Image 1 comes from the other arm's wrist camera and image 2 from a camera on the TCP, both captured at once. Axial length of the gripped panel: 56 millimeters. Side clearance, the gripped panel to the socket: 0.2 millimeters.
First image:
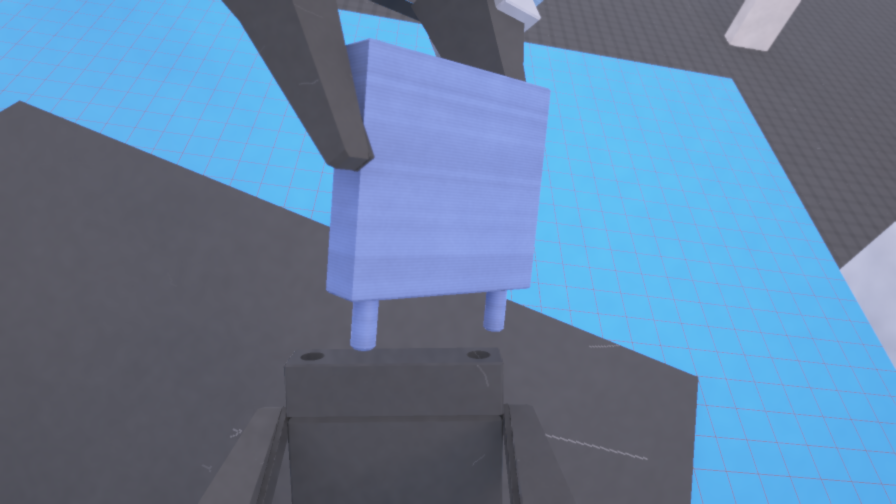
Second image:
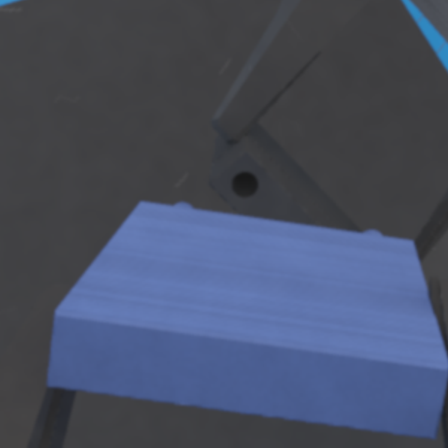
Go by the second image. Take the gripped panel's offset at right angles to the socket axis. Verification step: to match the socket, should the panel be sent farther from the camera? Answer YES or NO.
YES
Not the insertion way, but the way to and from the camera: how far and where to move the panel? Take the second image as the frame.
6.6 mm farther from the camera
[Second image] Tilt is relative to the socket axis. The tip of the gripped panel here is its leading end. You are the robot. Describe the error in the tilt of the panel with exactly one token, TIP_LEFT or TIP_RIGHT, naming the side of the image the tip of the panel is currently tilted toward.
TIP_RIGHT
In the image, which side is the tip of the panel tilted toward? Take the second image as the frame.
Right
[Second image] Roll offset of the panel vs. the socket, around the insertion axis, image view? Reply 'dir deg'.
ccw 39.4
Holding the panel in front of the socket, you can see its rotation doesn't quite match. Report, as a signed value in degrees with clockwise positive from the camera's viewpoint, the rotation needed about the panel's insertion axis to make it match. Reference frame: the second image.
+39.4 degrees
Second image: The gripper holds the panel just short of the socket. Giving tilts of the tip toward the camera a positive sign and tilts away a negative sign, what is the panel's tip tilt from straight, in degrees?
-2.8°
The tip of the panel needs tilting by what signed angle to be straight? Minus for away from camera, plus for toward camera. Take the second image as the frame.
+2.8°
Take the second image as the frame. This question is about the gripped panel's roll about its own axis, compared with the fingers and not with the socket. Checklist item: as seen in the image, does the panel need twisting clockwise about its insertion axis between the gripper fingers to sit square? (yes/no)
No
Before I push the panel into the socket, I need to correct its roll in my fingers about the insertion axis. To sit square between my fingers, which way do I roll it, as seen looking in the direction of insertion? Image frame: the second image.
Counterclockwise
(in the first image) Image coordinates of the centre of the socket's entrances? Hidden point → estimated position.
(395, 355)
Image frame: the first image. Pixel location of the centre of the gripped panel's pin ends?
(434, 337)
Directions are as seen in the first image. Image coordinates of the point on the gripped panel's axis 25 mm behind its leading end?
(444, 221)
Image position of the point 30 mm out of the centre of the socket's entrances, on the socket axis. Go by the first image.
(392, 215)
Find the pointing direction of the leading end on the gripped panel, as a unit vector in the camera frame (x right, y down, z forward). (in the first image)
[-0.09, 0.99, 0.11]
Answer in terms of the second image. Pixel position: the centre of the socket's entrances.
(307, 248)
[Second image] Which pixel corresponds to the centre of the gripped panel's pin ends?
(277, 227)
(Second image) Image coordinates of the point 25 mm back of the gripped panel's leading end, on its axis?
(267, 278)
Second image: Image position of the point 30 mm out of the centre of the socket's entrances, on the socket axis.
(321, 320)
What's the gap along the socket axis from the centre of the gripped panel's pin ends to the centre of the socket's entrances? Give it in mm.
3.7 mm
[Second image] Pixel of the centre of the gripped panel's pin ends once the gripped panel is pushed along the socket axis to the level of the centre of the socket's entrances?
(276, 220)
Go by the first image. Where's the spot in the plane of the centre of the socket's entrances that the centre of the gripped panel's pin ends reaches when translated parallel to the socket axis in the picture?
(434, 354)
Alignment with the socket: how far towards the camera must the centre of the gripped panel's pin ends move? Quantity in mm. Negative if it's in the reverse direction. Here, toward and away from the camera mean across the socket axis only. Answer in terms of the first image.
0.0
